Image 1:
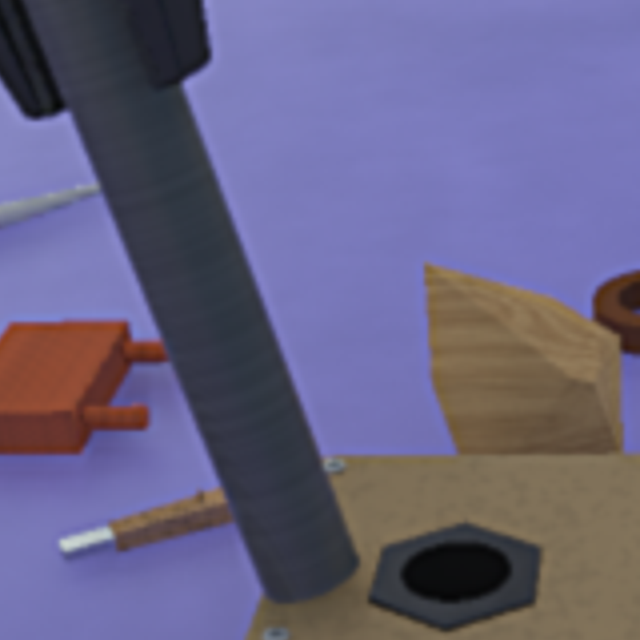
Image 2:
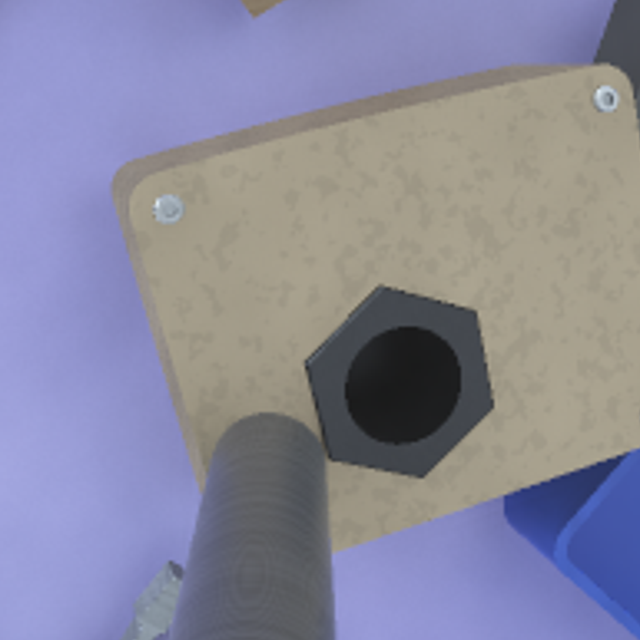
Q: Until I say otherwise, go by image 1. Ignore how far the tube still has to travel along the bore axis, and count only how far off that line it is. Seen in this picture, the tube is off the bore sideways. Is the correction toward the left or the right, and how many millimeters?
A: Toward the right, 24.5 mm
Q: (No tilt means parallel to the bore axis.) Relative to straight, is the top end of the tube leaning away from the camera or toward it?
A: It leans 7 degrees away from the camera.
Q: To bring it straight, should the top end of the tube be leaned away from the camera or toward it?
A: Lean it 7 degrees toward the camera.
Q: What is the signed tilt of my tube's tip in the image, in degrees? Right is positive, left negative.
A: 12°
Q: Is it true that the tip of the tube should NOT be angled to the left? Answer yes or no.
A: no
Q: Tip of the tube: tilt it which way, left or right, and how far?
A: 12° to the left
